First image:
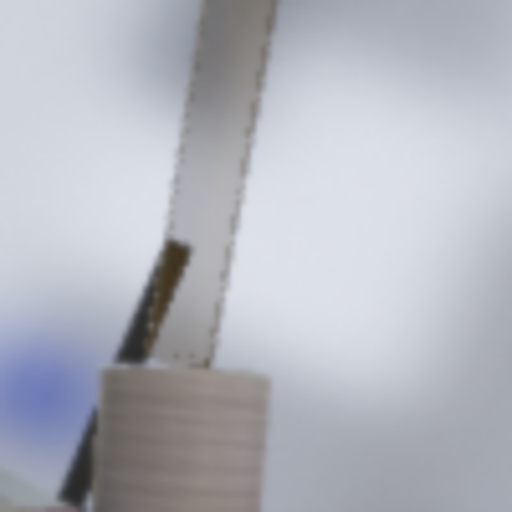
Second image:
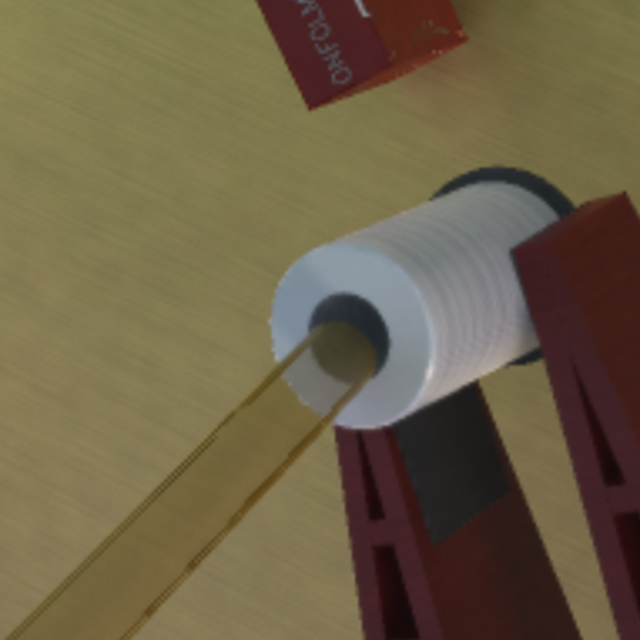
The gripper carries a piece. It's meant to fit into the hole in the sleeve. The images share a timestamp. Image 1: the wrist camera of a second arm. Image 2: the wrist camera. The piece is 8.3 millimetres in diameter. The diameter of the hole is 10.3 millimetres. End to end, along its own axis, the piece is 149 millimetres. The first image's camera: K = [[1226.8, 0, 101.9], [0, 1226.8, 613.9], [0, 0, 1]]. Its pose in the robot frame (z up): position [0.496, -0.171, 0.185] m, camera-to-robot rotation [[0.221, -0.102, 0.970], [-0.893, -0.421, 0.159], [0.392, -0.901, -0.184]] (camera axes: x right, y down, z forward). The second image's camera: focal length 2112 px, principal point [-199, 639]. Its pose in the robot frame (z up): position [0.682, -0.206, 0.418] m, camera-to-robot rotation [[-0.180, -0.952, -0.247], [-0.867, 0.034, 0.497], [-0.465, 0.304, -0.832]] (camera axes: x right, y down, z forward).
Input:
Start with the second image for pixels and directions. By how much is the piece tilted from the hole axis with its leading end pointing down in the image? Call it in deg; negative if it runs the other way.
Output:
-12
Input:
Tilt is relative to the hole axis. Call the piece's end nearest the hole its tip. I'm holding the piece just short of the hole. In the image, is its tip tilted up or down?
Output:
Up
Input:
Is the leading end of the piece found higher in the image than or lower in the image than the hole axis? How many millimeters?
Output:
Lower, 1.4 mm
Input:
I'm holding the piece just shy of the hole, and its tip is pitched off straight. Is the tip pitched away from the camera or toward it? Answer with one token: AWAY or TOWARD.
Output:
AWAY
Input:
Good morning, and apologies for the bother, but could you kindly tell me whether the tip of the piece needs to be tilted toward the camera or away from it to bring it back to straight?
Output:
Toward
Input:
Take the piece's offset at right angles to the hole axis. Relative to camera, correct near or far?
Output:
Near
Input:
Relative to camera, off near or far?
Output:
Far
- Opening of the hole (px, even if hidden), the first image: [185, 370]
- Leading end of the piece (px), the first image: [178, 360]
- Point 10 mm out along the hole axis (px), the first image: [191, 285]
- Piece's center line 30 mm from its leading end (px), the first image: [224, 91]
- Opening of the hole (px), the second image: [348, 338]
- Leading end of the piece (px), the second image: [340, 356]
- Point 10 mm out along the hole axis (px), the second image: [295, 362]
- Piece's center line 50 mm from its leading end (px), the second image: [122, 582]
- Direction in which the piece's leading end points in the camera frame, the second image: [0.57, -0.51, 0.64]
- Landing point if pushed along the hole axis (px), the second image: [345, 353]
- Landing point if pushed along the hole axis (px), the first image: [178, 369]
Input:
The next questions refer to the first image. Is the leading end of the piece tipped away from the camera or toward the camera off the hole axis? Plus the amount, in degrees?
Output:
Away, 11°
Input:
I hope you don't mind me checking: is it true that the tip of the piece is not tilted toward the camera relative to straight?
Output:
Yes
